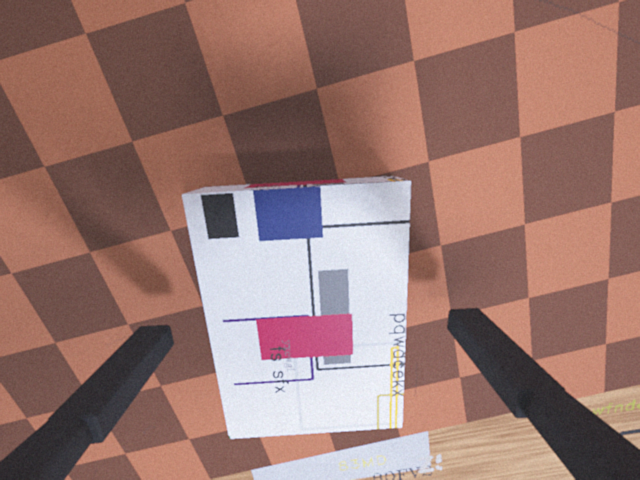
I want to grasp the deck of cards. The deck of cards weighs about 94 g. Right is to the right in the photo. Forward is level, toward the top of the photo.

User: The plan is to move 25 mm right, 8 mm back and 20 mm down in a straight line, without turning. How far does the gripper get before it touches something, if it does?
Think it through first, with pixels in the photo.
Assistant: Path of the gripper's tip: (310, 326) to (370, 313)
Height above the table: 19 mm to -2 mm
After 16 mm, a finger hits the deck of cards at (209, 336).
Answer: About 16 mm
